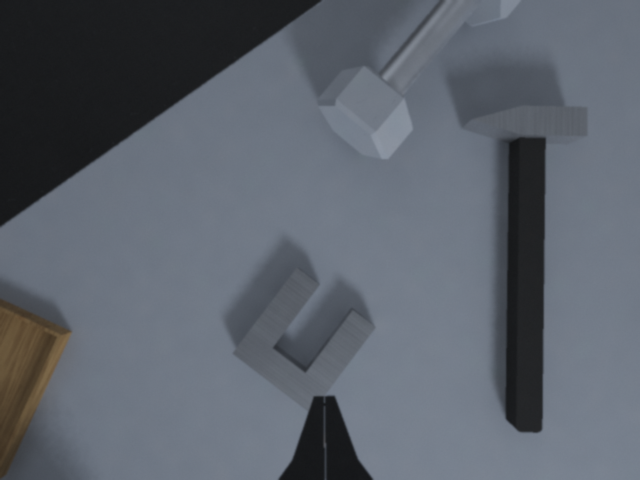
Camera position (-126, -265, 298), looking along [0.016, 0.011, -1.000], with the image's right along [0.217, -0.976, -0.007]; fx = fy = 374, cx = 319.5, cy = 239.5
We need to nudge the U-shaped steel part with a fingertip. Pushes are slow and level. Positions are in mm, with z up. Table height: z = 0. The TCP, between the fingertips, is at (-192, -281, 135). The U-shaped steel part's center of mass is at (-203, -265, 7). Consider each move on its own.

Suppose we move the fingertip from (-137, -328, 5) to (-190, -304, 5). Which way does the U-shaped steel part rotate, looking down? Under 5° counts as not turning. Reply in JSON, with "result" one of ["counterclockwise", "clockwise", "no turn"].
{"result": "clockwise"}

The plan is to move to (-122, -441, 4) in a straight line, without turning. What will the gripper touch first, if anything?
The hammer

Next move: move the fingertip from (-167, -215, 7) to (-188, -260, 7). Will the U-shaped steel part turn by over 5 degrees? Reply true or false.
true

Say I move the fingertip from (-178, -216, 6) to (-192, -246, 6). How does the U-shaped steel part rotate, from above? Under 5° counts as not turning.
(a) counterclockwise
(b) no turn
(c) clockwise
b

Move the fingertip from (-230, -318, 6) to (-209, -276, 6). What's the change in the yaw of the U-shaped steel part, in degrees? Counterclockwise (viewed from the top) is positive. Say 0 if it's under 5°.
0

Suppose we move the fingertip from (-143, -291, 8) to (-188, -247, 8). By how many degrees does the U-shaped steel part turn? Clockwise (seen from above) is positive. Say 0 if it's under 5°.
-17

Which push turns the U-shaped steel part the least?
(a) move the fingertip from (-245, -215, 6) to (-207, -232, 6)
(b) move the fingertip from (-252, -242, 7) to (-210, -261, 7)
(b)

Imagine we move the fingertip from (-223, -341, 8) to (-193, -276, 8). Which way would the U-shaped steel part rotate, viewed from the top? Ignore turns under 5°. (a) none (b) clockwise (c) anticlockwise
c
